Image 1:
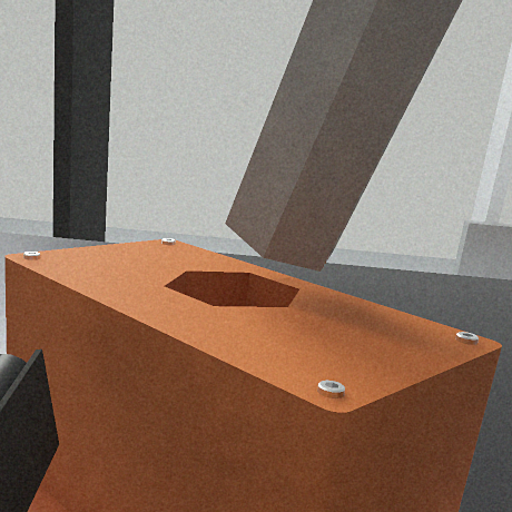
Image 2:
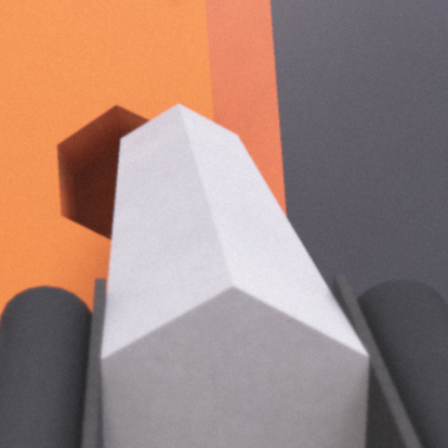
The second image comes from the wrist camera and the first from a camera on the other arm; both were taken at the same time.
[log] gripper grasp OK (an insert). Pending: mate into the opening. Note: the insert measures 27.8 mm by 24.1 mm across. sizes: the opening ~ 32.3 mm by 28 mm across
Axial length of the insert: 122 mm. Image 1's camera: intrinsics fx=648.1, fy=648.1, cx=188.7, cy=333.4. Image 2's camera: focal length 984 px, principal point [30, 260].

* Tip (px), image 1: [280, 237]
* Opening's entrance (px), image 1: [233, 287]
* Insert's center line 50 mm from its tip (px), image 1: [382, 13]
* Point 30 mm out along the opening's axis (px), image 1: [248, 151]
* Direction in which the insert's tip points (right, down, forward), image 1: [-0.31, 0.77, 0.56]
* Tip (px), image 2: [179, 169]
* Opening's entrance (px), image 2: [120, 175]
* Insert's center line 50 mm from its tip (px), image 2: [191, 230]
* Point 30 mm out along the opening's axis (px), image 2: [114, 151]
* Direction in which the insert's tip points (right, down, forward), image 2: [0.10, -0.28, 0.95]
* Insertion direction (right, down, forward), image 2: [0.13, 0.07, 0.99]
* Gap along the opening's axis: 10.9 mm
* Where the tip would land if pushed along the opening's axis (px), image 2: [178, 177]
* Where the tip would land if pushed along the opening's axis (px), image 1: [274, 282]

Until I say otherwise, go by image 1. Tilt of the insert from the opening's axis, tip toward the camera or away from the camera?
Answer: Away

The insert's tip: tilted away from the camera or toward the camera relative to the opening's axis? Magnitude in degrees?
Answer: Away, 14 degrees

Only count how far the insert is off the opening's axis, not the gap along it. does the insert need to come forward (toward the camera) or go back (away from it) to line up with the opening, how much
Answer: forward, 8.6 mm

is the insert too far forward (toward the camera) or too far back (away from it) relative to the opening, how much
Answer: too far back, 8.6 mm

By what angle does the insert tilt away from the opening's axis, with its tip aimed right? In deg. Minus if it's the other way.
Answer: -15

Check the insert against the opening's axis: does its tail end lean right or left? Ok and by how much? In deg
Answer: Right, 15 degrees

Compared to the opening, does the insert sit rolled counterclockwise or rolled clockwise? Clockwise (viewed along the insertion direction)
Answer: Clockwise

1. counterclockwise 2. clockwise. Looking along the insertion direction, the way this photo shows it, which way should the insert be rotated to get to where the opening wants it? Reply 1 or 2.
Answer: 1

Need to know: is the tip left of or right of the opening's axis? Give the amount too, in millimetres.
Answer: Right, 9.4 mm
